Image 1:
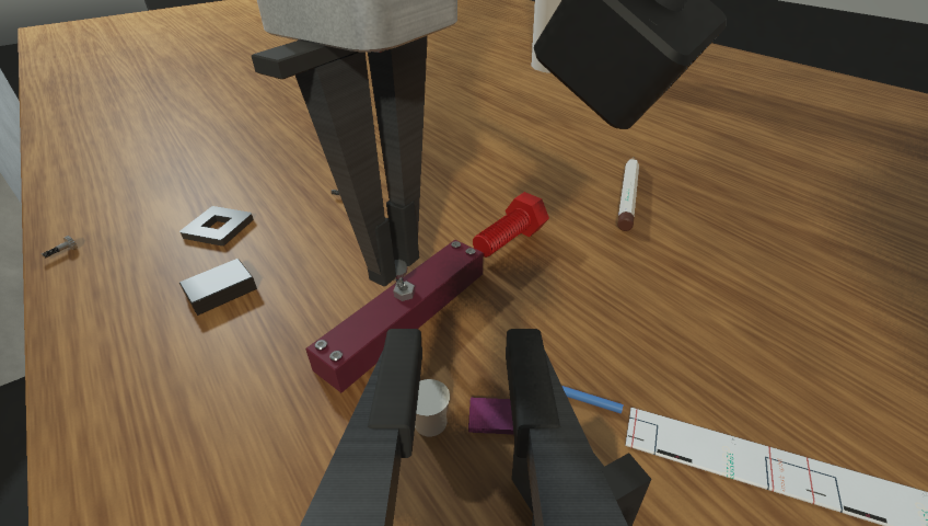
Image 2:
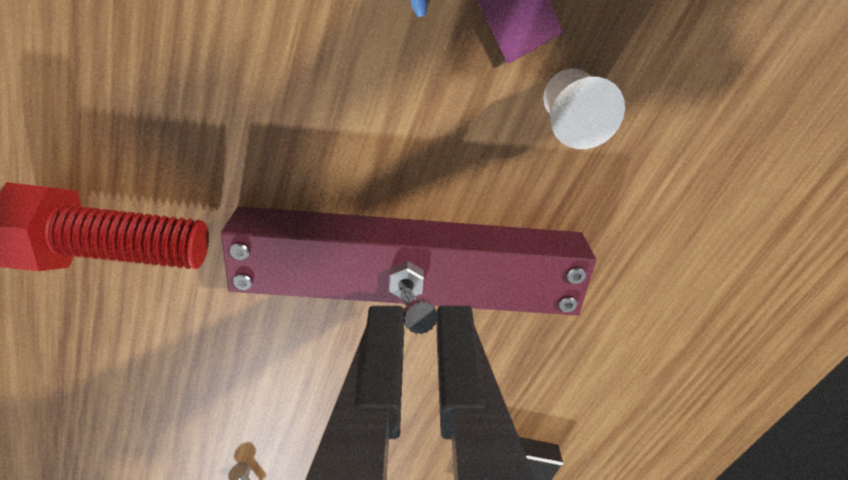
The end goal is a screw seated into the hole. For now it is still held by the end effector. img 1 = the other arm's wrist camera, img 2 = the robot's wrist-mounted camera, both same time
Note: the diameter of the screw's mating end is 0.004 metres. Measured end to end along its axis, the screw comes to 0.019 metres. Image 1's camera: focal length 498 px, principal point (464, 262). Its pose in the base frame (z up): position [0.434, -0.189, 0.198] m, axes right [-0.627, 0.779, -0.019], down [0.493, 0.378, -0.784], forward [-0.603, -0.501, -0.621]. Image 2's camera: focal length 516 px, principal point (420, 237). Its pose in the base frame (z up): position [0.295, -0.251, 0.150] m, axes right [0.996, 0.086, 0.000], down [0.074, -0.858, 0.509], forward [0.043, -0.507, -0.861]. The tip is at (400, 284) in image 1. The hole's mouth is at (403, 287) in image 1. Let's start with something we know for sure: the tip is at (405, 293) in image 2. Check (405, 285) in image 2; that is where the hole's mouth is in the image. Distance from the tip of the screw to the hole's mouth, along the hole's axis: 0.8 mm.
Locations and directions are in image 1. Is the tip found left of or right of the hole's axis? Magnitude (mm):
left, 2 mm

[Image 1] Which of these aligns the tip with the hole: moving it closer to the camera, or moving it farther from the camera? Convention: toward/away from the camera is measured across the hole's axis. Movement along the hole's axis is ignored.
closer

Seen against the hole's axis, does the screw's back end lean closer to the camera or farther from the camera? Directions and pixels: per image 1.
closer

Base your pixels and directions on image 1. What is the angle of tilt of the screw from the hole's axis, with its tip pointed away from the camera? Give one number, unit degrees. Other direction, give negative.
21

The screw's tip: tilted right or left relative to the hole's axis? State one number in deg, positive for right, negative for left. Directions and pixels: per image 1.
0
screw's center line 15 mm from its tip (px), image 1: (398, 270)
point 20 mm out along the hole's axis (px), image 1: (400, 258)
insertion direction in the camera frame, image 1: [0.02, 0.78, 0.62]
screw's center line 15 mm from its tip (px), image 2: (418, 313)
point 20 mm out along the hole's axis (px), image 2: (404, 328)
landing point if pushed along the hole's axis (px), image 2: (405, 292)
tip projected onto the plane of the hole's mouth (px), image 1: (400, 285)

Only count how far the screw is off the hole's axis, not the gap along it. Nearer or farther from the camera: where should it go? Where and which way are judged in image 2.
nearer

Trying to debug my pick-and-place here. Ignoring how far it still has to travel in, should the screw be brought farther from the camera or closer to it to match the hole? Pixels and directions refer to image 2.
Closer
